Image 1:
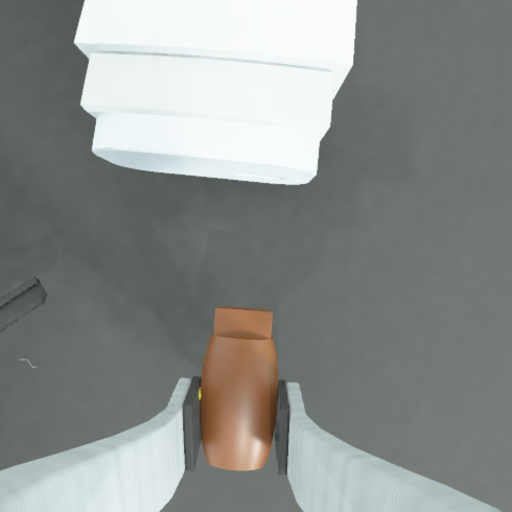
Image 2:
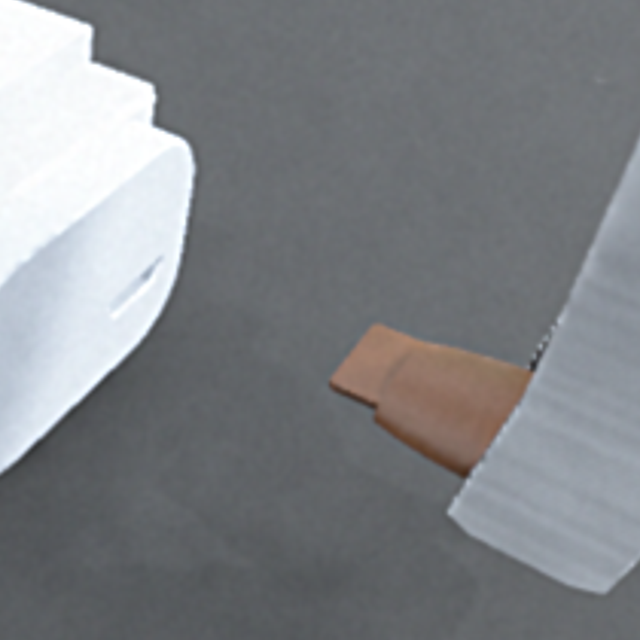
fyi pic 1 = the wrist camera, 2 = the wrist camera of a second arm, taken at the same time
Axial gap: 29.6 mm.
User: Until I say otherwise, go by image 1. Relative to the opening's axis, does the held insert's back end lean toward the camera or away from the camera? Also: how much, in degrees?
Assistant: 1° toward

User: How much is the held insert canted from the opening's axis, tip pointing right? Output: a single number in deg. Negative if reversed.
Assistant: -1

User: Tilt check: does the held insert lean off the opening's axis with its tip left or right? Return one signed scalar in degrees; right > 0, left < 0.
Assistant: -1

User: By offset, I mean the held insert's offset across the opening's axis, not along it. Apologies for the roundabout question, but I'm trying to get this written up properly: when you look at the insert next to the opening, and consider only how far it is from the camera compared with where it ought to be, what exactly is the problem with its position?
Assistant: It's too close to the camera

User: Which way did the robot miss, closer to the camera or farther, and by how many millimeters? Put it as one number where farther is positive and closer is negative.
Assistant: -5.1 mm
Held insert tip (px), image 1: [244, 309]
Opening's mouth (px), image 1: [259, 176]
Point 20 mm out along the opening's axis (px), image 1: [250, 263]
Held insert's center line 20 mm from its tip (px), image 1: [238, 395]
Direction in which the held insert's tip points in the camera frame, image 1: [0.07, -0.99, 0.07]
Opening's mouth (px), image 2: [135, 289]
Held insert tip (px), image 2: [349, 359]
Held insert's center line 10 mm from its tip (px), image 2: [433, 396]
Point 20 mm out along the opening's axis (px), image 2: [268, 354]
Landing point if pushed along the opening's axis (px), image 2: [137, 260]
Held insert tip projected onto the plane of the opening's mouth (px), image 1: [257, 173]

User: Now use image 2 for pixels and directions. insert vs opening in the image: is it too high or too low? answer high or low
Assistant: high
